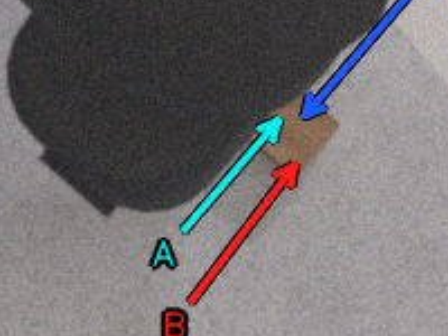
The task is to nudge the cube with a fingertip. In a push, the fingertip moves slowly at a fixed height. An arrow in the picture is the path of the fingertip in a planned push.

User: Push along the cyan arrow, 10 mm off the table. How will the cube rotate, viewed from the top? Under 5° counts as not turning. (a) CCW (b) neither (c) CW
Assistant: c
